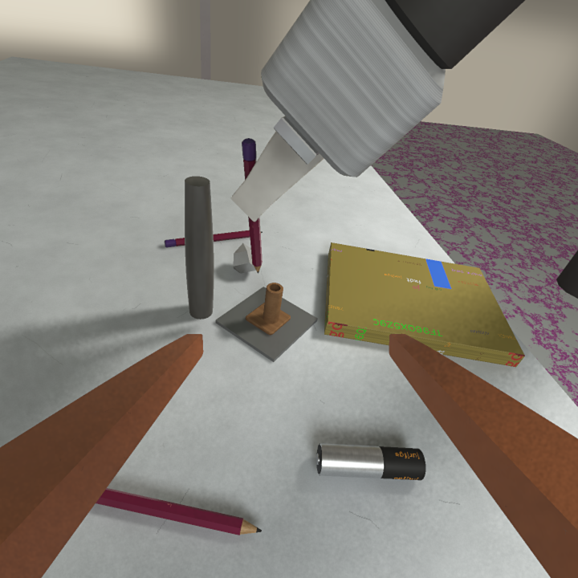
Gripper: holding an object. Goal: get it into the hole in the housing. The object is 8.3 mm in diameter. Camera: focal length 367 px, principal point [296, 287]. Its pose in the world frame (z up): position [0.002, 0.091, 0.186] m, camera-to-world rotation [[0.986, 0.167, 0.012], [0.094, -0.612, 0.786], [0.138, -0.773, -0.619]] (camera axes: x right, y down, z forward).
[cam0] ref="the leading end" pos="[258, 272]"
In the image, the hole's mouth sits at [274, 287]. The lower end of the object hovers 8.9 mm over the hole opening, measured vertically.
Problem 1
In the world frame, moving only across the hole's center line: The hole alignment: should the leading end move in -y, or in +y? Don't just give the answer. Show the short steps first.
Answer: Move right ≈ 14.9 mm, along [1.00, 0.09, 0.00]
Move away from the camera ≈ -5.5 mm, along [-0.09, 1.00, 0.00]
y: 14.9 × 0.09 + -5.5 × 1.0 = -4.2 mm
=> -y
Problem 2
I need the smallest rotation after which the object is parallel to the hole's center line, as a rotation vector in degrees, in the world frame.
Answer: [-11, 5, 0]
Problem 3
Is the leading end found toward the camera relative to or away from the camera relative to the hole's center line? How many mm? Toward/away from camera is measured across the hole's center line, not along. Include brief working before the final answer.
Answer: Leading end at [258, 272], hole at [274, 287]
Gap along the axis ≈ 8.9 mm
Pushed straight in, it lands at [257, 281]
Its miss has a component of 4.2 px away from the camera
Scale that way ≈ 0.76 px/mm
Offset = 4.2 / 0.76 = 5.5 mm
=> Away, 5.5 mm
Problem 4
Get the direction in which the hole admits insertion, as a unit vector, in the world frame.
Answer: [0.00, 0.00, -1.00]
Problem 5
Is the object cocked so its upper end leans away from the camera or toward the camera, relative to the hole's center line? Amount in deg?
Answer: Toward, 10°
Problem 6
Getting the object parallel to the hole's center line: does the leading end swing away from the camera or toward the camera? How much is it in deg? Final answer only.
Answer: Toward, 10°
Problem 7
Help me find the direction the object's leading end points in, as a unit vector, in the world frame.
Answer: [0.09, 0.19, -0.98]
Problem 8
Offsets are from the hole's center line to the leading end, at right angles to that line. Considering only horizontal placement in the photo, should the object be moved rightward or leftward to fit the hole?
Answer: It should be moved rightward.
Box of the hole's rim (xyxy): [269, 284, 280, 291]
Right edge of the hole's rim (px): [280, 288]
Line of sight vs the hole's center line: 51°
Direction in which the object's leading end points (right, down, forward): [-0.03, 0.66, 0.75]
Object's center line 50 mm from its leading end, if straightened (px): [263, 217]
